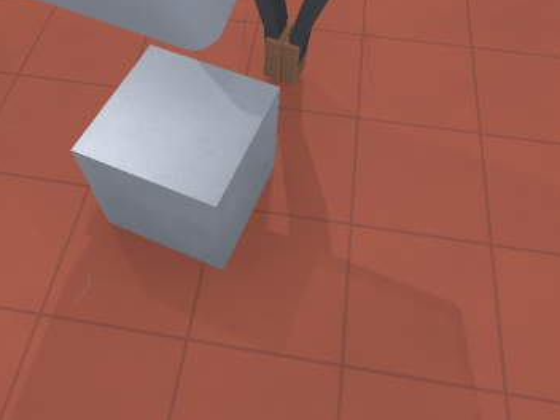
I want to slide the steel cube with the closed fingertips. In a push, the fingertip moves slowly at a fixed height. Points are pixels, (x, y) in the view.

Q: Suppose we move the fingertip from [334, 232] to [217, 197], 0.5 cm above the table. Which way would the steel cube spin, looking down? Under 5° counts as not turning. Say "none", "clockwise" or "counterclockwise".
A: none
